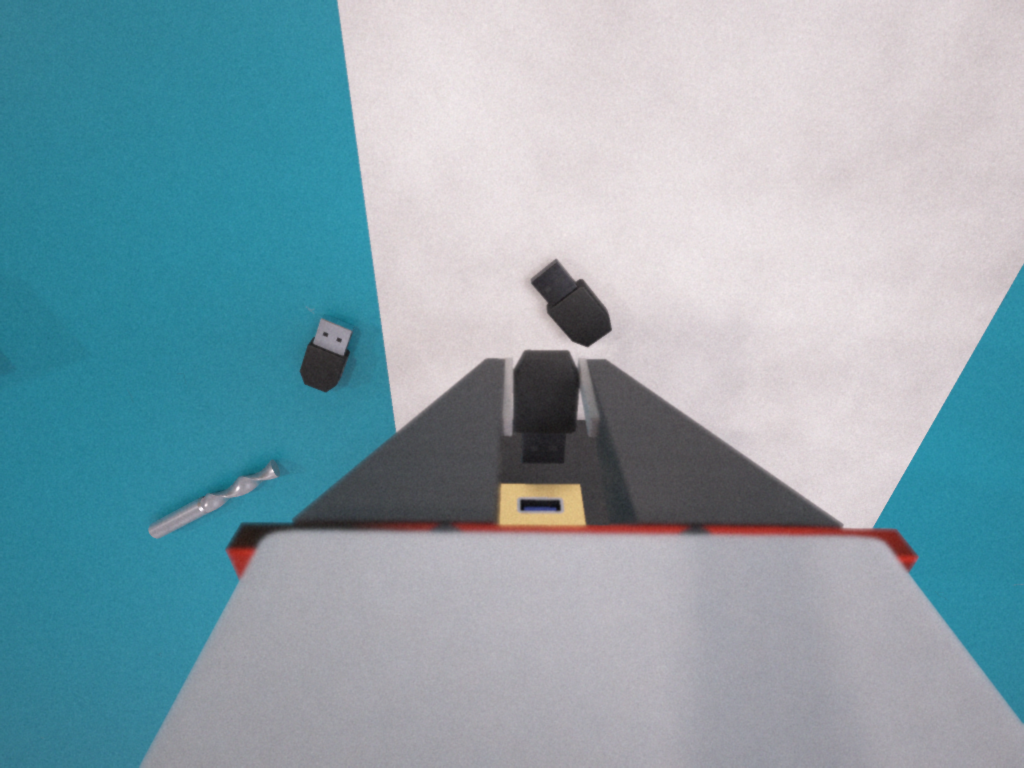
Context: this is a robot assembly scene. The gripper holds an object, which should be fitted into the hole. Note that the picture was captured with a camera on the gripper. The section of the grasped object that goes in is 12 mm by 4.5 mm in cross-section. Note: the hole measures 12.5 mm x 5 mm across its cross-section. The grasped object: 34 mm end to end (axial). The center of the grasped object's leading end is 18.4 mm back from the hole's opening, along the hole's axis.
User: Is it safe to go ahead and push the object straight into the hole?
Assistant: Yes. It's lined up and straight, so slide it straight in.
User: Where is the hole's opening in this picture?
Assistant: [540, 505]
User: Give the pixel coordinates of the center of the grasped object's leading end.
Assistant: [542, 459]
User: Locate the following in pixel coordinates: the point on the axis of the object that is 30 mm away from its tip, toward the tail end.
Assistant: [546, 367]
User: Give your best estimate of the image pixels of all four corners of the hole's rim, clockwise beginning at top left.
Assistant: [519, 499], [560, 499], [561, 511], [519, 511]
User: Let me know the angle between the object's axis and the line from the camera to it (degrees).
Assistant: 50°
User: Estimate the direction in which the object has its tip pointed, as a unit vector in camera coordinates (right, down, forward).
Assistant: [0.00, 0.84, 0.55]
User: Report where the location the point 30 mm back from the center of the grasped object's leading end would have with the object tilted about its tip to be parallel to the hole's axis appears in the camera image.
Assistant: [546, 367]
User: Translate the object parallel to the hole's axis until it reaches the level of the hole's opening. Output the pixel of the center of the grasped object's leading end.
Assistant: [540, 505]
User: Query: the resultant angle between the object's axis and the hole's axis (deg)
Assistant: 0°
